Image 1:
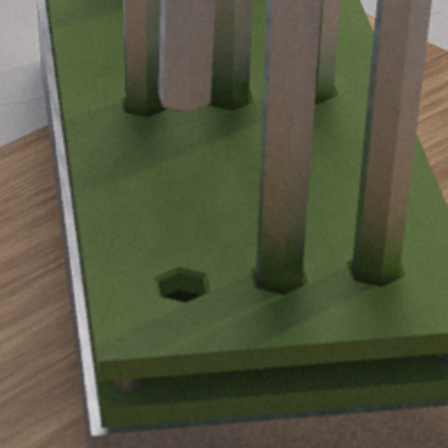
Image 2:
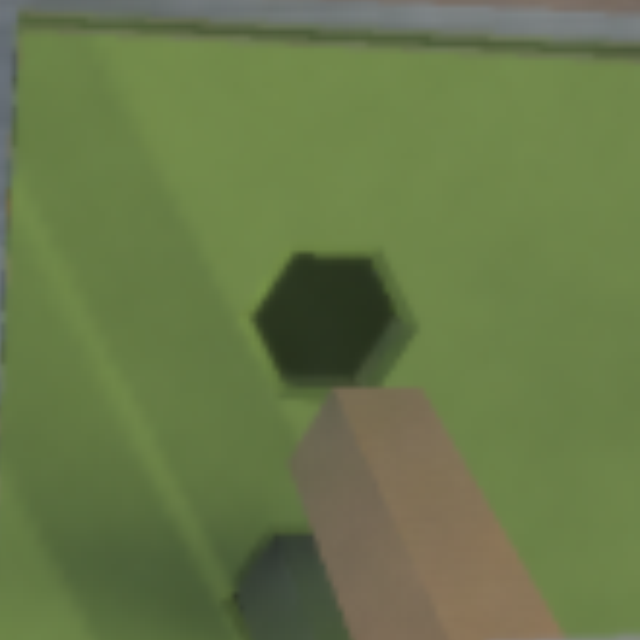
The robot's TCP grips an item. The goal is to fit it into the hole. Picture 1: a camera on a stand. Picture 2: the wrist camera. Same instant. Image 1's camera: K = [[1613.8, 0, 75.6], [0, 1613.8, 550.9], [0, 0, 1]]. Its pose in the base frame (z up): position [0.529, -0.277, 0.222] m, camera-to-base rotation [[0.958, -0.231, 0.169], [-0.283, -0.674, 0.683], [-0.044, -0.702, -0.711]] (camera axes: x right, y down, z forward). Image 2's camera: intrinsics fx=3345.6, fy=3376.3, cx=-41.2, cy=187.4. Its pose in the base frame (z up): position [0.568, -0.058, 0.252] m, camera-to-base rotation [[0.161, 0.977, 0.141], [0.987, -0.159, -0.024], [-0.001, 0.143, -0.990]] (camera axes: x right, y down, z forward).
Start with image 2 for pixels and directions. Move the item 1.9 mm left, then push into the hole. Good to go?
No. That move goes the wrong way. Twist the item 3 degrees clockwise, as seen from its back end. Move the item 1.9 mm right. Then guide it straight in.
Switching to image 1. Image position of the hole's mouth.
[181, 284]
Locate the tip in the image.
[184, 100]
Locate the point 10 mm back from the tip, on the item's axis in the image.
[186, 46]
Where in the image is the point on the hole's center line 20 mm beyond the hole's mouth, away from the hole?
[182, 193]
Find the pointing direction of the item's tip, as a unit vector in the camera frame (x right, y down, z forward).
[0.01, 0.70, 0.71]
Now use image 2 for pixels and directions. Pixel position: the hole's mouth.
[328, 323]
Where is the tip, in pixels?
[374, 460]
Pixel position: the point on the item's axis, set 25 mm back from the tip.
[439, 599]
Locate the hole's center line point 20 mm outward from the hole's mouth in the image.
[365, 386]
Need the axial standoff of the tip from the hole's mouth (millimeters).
39.6 mm
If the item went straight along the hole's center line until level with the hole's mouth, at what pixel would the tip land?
[299, 322]
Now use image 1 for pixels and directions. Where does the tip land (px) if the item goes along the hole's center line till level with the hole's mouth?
[183, 290]
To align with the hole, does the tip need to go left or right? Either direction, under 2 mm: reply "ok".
ok
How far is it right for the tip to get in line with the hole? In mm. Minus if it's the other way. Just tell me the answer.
-0.3
